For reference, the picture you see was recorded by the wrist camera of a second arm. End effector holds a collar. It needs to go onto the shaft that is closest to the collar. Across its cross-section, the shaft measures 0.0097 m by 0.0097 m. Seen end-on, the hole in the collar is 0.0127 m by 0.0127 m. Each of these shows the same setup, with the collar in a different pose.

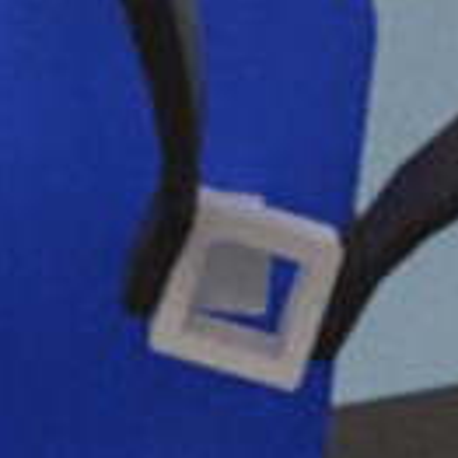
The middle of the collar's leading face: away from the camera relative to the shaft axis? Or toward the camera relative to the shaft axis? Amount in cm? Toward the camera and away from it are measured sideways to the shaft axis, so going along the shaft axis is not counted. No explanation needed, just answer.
0.04 cm toward
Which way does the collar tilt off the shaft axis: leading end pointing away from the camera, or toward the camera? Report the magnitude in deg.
4.8 deg away
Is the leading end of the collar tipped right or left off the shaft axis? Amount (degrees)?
1.5 deg right
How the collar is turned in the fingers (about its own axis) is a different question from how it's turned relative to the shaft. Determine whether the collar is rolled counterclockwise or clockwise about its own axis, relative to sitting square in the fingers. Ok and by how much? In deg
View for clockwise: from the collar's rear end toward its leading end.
0.3 deg clockwise

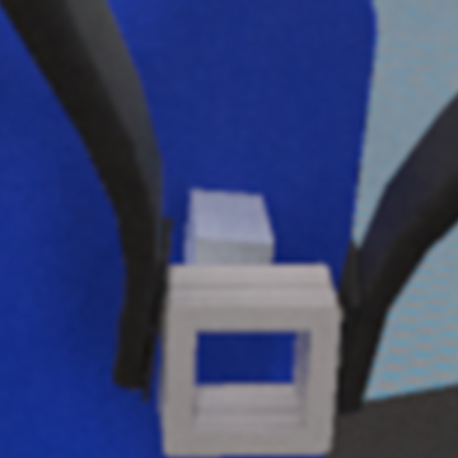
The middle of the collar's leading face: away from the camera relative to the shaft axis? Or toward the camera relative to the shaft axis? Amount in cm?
0.02 cm toward
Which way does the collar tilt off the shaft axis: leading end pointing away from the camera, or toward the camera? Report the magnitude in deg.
6.9 deg toward
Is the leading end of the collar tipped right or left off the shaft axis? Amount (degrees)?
0.8 deg left
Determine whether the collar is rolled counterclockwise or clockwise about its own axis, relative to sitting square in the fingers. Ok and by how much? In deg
5.8 deg counterclockwise

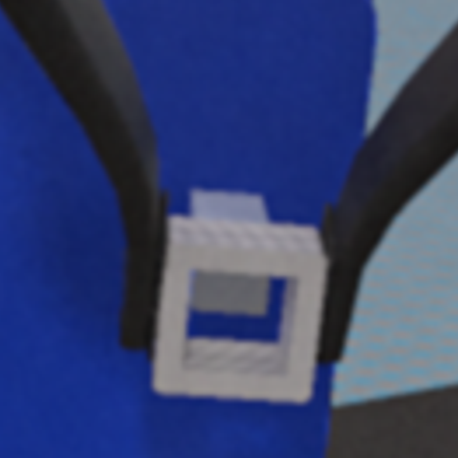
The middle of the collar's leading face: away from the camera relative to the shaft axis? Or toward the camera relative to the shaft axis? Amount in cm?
0.00 cm
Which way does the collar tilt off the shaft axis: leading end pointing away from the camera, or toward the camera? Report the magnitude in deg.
0.0 deg
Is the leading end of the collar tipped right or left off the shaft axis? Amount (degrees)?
0.0 deg
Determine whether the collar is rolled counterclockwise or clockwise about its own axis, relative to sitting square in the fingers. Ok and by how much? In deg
0.0 deg

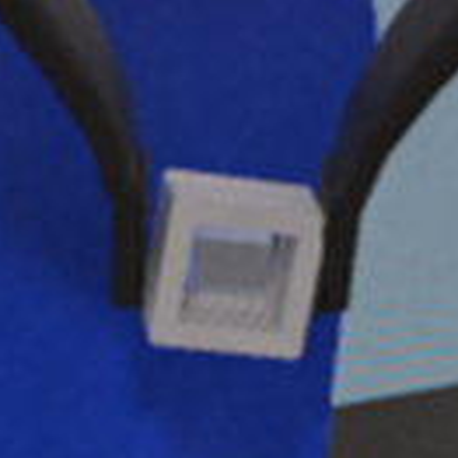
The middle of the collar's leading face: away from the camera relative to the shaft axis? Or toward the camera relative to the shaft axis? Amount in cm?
0.46 cm toward
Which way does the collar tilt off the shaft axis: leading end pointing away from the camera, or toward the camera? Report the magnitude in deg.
3.0 deg toward
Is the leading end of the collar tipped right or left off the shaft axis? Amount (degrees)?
4.7 deg left
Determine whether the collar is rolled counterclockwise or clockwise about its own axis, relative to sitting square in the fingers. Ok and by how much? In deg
8.2 deg clockwise
